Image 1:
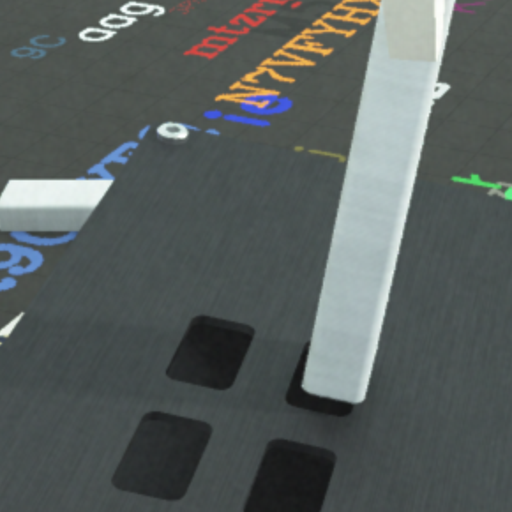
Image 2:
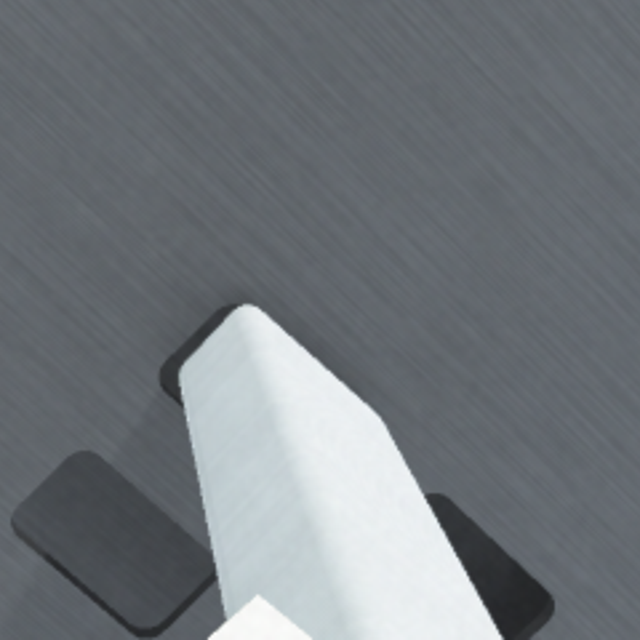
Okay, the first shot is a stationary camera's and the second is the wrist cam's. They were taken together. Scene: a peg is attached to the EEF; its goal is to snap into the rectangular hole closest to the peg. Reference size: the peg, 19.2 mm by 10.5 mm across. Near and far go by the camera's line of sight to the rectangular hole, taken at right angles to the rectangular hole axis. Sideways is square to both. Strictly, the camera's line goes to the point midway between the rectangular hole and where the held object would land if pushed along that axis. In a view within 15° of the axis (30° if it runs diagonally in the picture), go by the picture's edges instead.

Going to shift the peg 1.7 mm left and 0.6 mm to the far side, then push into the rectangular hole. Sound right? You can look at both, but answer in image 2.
No. Tilt the peg's back end 4 deg to the far side, pivoting on its tip. Then make that move, and guide it straight in.
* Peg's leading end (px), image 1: (339, 370)
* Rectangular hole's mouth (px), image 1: (327, 377)
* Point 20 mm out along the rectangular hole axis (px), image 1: (344, 278)
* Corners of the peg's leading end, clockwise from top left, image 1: (321, 338), (372, 350), (358, 404), (304, 392)
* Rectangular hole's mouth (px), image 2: (262, 403)
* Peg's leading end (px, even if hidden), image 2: (280, 400)
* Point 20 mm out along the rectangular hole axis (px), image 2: (301, 506)
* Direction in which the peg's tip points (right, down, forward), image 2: [-0.08, -0.11, 0.99]
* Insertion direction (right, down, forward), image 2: [-0.11, -0.17, 0.98]
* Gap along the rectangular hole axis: 2.0 mm
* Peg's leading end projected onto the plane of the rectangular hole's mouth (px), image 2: (277, 391)
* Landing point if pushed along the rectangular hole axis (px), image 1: (337, 380)
